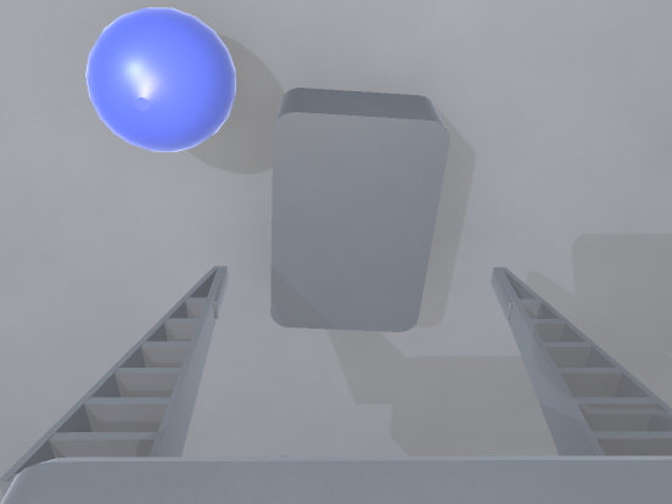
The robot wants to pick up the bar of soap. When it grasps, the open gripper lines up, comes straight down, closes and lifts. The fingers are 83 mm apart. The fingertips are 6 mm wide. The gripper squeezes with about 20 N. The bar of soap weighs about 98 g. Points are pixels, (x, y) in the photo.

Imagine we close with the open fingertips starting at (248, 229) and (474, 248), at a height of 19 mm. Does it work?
Yes
